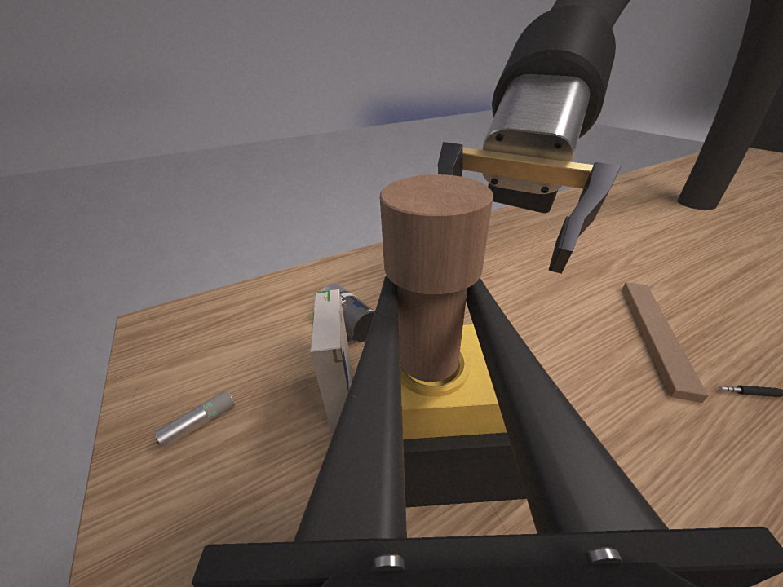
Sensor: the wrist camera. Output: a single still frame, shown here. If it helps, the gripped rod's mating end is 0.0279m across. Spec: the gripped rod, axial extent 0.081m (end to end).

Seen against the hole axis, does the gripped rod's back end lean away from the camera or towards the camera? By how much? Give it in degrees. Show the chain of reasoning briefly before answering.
If it were straight, the gripped rod would be seen about 42° from end-on
It's seen about 42° from end-on
Its back end leans 42 - 42 = 0°
Final answer: 0 degrees
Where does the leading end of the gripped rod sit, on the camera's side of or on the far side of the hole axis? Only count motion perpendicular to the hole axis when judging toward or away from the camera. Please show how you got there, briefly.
Tip at [429, 358], hole at [431, 360]
Gap along the axis ≈ 8.6 mm
Pushed straight in, it lands at [428, 370]
Its miss has a component of 10.1 px towards the camera
Scale that way ≈ 1.54 px/mm
Offset = 10.1 / 1.54 = 6.6 mm
Final answer: camera's side
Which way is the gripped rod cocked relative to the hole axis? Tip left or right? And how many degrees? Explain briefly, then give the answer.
Tip at [429, 358]
50 mm back along its center line: [432, 269]
If it were straight, that would be at [433, 269]
The difference has a component of 1.0 px left
At about 2.61 px/mm, that's 1.0 / 2.61 = 0.4 mm
Its back end leans asin(0.4 / 50) = 0° that way
Final answer: 0 degrees
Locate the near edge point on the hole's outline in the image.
[430, 383]
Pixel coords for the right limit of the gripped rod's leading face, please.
[458, 360]
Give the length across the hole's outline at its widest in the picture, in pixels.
57 px
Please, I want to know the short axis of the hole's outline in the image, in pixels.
42 px
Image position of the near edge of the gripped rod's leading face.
[427, 381]
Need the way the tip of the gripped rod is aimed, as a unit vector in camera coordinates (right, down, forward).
[0.03, 0.80, 0.60]
